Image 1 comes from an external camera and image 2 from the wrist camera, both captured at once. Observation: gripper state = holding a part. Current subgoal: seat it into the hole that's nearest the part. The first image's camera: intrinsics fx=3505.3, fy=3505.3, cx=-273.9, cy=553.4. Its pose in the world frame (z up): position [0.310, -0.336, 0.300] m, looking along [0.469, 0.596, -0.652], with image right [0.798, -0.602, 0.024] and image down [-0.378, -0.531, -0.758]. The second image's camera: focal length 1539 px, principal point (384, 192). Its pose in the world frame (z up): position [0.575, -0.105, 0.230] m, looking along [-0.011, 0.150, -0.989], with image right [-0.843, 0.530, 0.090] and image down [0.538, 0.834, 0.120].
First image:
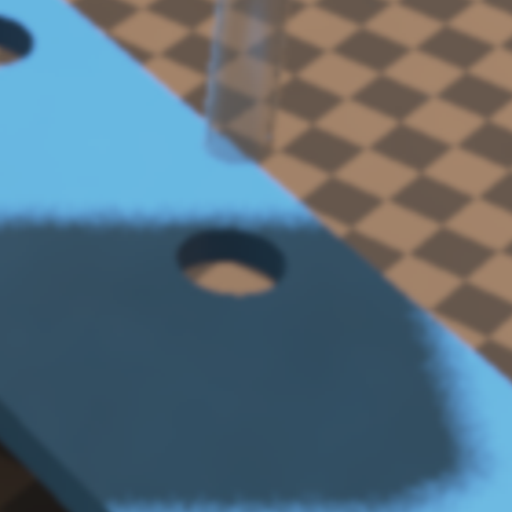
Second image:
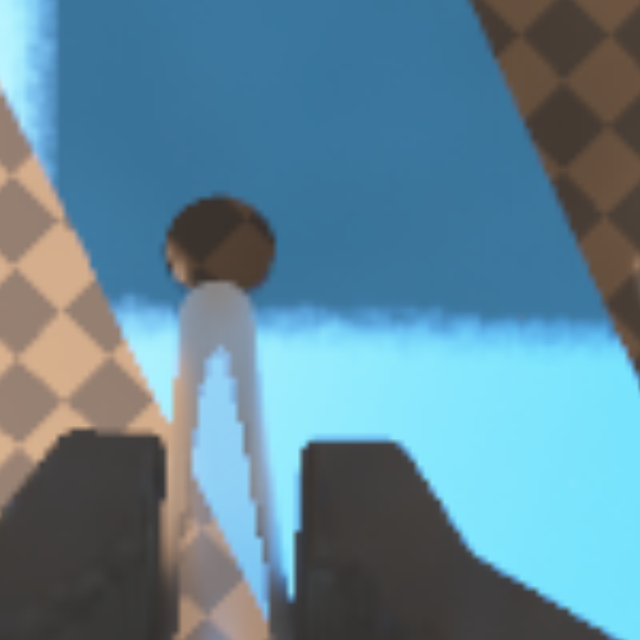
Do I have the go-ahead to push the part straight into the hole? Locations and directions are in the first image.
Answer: Not yet. Move the part 6 mm toward the camera. Then guide it straight in.
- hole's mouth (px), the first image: (231, 260)
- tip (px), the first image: (237, 146)
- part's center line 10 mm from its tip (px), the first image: (244, 80)
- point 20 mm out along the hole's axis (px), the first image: (250, 133)
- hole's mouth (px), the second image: (220, 251)
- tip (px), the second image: (216, 317)
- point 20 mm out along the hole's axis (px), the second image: (217, 278)
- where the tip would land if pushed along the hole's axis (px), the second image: (218, 295)
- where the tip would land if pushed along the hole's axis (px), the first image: (225, 234)

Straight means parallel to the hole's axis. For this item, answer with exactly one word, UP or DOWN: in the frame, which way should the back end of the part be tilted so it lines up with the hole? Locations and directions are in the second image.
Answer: UP

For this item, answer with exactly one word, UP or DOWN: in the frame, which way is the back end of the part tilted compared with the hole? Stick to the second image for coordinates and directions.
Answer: DOWN

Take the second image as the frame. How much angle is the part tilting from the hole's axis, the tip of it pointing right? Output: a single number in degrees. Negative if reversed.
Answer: -1

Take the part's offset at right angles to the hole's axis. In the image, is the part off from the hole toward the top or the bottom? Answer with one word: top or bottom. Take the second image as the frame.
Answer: bottom
